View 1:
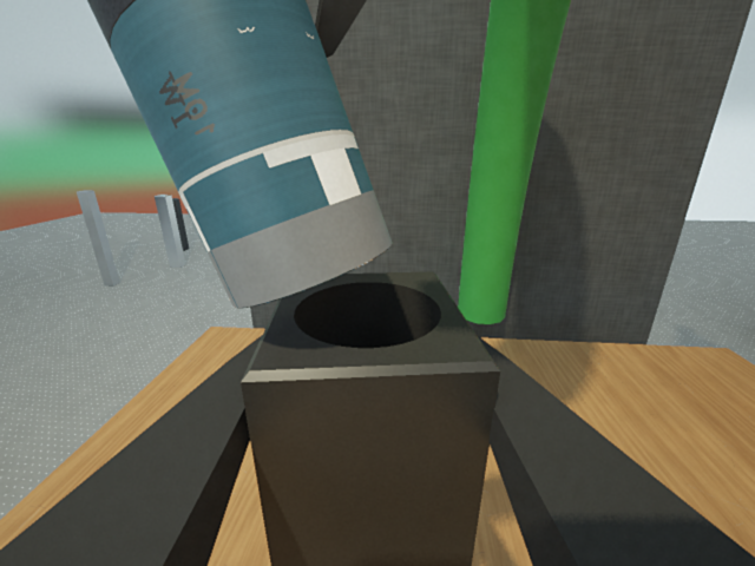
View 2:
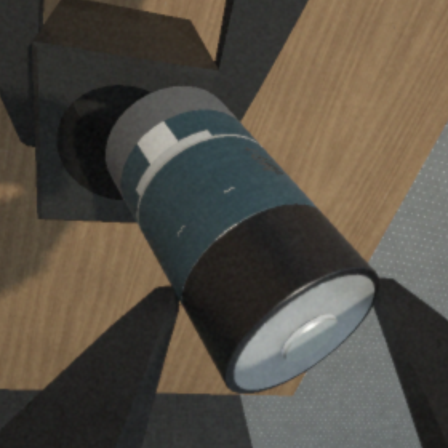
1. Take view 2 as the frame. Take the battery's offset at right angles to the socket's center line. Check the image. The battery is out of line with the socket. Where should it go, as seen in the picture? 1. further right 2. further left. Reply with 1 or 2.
2
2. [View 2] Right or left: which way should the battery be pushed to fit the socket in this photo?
It should be pushed to the left.
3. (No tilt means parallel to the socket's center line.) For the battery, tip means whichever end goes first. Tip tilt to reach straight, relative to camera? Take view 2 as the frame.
12° away from the camera.
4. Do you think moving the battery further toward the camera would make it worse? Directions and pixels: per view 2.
Yes
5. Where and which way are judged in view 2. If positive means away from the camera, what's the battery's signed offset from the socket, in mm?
-4.8 mm
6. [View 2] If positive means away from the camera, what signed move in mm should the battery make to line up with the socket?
+4.8 mm
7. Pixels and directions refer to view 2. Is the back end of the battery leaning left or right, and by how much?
Right, 18°
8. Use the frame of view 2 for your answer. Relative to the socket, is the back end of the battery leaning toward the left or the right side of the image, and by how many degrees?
Toward the right side, 18 degrees
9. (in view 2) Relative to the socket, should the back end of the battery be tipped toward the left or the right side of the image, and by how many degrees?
Toward the left side, 18 degrees
